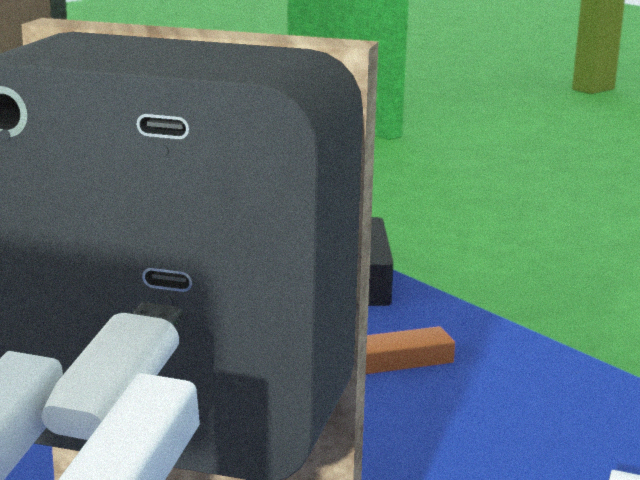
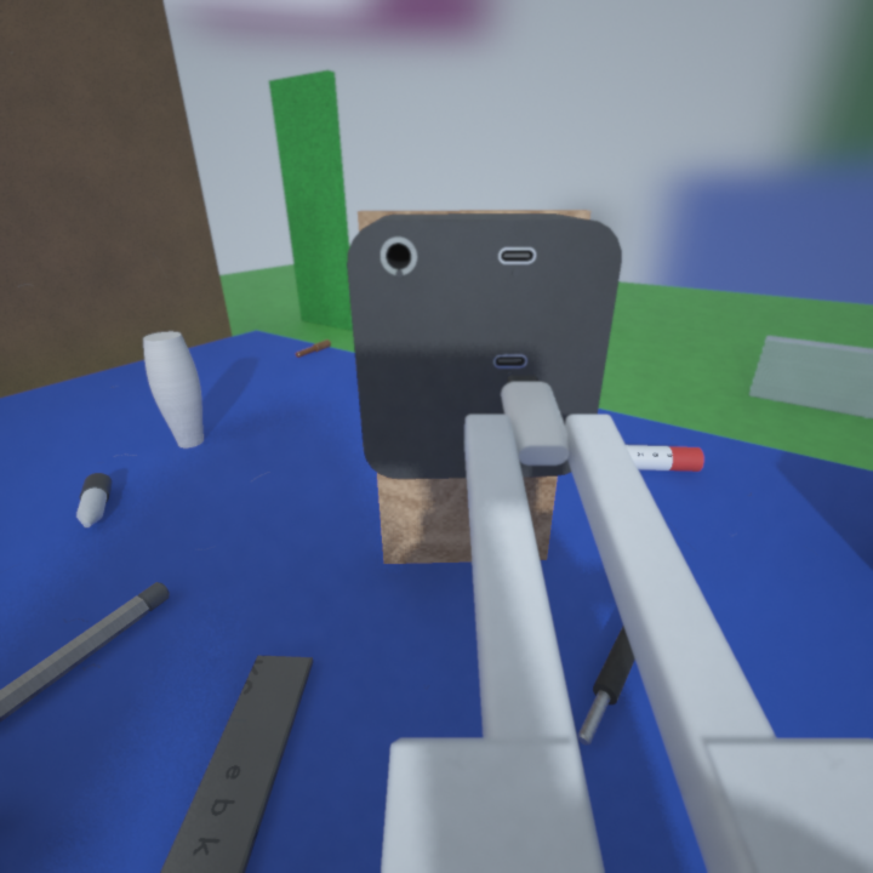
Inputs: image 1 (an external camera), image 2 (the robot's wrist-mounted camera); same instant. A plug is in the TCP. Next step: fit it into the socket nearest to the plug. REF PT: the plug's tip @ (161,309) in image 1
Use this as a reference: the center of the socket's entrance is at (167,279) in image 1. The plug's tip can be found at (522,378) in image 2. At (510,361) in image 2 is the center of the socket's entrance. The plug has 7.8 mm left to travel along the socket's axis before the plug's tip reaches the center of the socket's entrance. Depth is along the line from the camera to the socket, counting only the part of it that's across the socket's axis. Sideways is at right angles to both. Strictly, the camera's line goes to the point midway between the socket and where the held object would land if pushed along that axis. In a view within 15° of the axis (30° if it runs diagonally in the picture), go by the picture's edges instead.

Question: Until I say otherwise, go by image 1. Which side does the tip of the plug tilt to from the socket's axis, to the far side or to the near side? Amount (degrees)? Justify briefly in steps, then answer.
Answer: Tip at (161,309)
30 mm back along its center line: (82,411)
If it were straight, that would be at (85,385)
The difference has a component of 21.2 px to the far side
At about 5.22 px/mm, that's 21.2 / 5.22 = 4.1 mm
Its tail end leans asin(4.1 / 30) = 8° that way, so its tip points to the near side
Answer: 8 deg to the near side
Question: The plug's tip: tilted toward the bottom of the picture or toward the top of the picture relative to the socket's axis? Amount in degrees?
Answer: 5 deg up
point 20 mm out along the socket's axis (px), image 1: (120,323)
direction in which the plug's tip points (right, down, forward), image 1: [0.29, -0.47, 0.83]
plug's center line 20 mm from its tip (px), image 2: (533,420)
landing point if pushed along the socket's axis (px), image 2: (517,368)
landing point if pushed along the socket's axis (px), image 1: (178,292)
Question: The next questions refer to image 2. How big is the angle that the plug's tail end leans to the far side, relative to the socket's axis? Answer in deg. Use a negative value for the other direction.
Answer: 7
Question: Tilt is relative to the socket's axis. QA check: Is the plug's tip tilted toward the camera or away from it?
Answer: The tip is tilted 7° toward the camera.
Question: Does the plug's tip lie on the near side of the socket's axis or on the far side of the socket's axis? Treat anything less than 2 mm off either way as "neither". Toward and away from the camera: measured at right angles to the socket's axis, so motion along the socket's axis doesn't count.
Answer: far side
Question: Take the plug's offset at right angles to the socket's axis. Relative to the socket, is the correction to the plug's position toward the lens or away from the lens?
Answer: Toward the lens
